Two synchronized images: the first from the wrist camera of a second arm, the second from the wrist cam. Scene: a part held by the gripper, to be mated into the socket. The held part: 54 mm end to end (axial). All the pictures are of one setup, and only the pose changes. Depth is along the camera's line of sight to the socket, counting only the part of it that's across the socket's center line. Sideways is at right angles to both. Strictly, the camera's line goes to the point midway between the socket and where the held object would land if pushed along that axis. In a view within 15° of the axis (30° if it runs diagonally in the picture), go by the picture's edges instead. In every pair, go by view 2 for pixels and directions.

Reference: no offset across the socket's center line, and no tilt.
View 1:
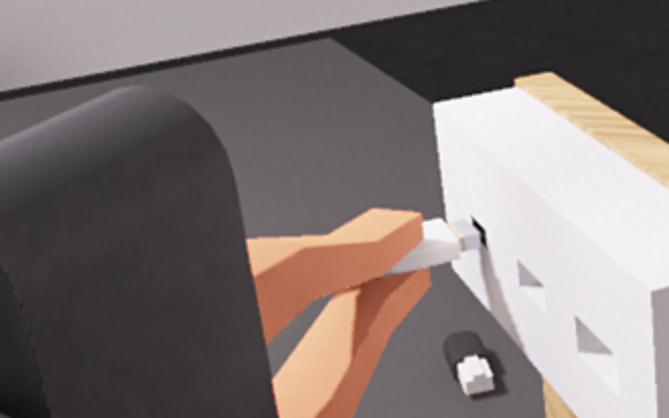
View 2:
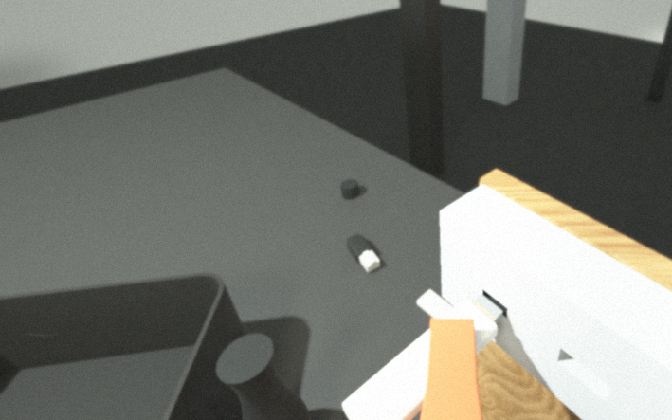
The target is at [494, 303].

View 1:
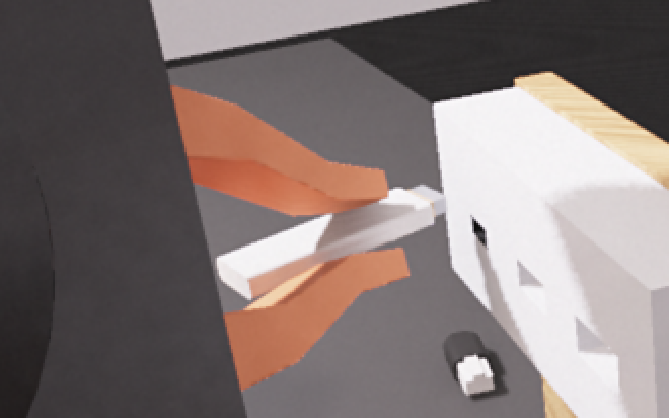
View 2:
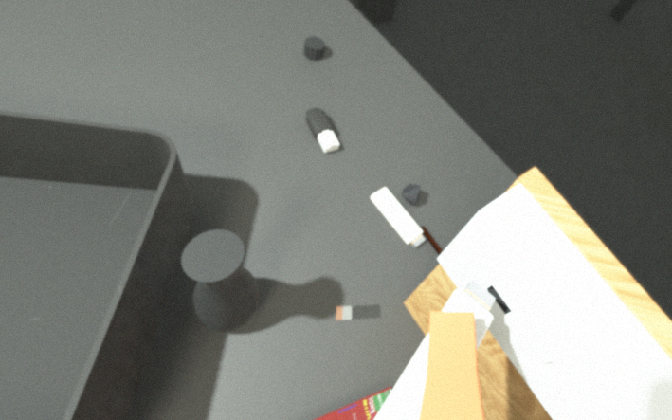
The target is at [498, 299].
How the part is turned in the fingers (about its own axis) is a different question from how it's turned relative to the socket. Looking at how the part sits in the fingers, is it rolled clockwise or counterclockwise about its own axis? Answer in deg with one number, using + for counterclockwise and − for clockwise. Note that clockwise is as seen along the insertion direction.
-30
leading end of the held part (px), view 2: [481, 290]
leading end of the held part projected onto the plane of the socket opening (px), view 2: [496, 277]
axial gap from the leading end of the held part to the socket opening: 8.1 mm

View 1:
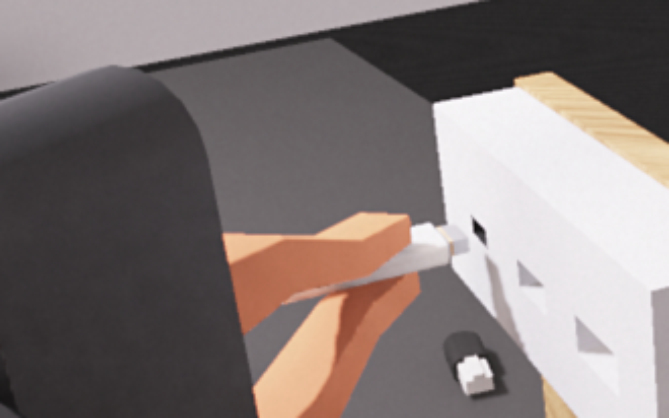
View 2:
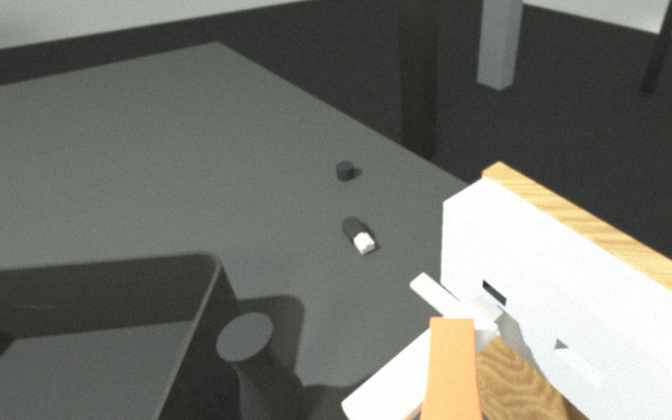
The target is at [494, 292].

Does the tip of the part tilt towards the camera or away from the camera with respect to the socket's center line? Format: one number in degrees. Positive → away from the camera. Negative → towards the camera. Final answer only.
0

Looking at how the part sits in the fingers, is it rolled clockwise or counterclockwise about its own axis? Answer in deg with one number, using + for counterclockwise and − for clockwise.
-2
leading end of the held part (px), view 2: [491, 305]
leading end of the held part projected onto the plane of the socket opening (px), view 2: [501, 296]
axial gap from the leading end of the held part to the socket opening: 5.2 mm

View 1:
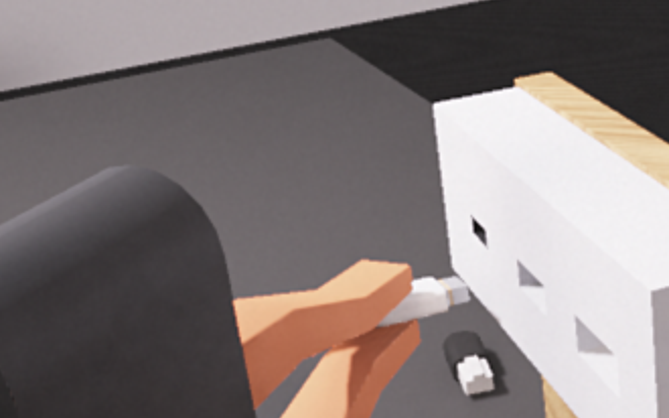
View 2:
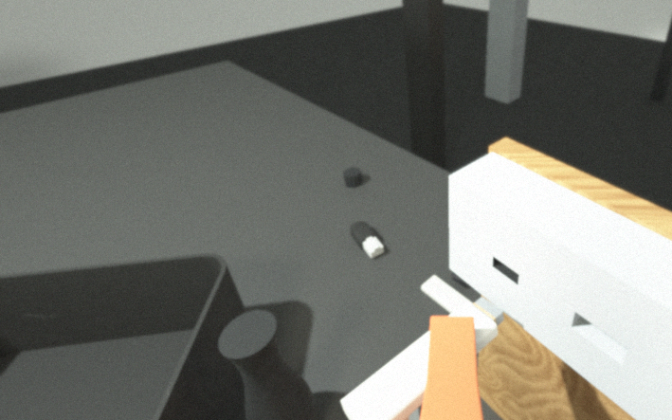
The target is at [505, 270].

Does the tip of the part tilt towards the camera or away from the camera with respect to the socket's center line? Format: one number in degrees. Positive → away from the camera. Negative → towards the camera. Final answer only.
-1

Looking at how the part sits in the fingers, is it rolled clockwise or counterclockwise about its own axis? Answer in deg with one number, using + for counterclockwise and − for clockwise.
11
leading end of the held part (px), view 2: [493, 307]
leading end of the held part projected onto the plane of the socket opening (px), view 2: [504, 297]
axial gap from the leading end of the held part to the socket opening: 5.9 mm

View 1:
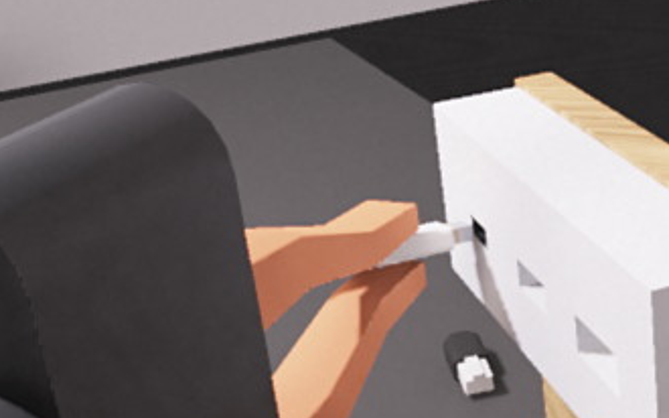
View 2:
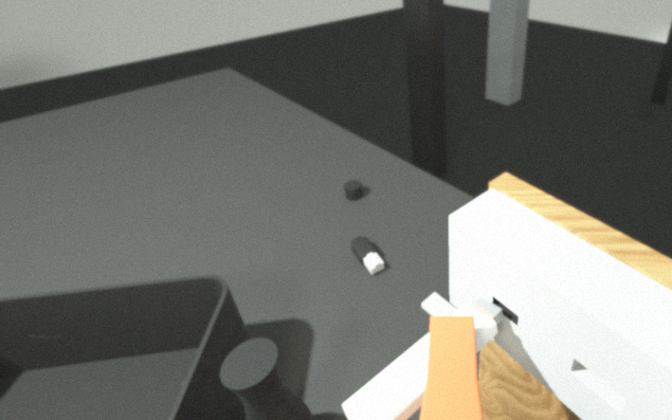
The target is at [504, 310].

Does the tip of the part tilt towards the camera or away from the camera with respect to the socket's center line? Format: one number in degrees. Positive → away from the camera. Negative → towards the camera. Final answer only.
0

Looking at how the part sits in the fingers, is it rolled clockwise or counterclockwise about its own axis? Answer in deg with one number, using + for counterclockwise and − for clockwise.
16
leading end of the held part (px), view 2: [492, 307]
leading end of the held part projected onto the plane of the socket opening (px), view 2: [495, 304]
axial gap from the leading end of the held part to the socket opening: 1.5 mm
